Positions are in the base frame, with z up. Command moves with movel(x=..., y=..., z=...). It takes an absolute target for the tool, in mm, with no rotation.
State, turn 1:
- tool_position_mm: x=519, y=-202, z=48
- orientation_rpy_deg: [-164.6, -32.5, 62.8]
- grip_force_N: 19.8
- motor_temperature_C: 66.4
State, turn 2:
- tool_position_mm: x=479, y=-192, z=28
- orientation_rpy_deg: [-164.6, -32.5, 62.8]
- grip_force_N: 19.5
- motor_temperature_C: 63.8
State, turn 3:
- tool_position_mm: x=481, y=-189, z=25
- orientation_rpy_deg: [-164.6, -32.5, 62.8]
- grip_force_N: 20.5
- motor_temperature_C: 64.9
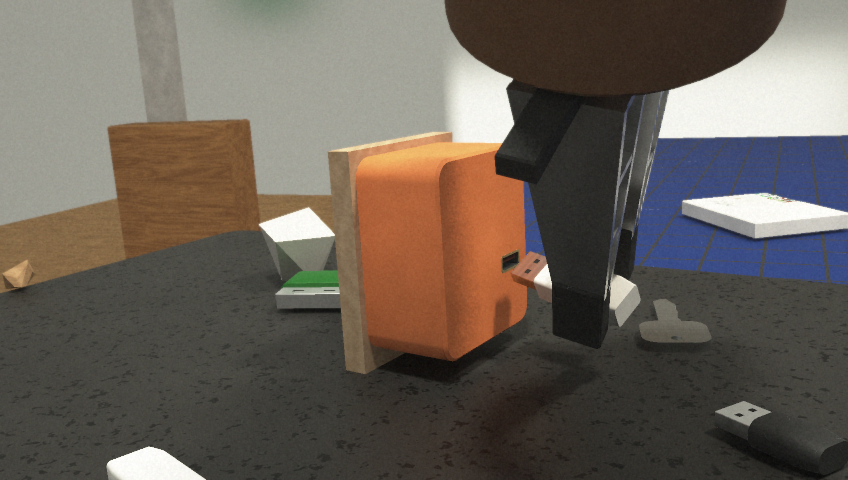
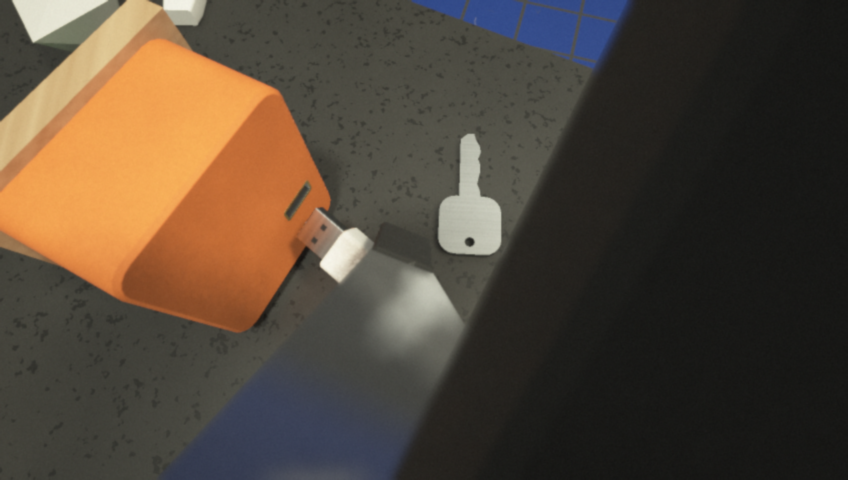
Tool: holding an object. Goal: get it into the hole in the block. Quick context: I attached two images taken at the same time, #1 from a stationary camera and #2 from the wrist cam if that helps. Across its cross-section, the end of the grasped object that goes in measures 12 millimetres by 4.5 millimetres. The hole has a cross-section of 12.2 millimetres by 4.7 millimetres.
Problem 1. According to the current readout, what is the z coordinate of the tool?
25

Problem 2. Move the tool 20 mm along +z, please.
movel(x=481, y=-189, z=45)

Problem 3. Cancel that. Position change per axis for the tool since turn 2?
x=2, y=3, z=-3
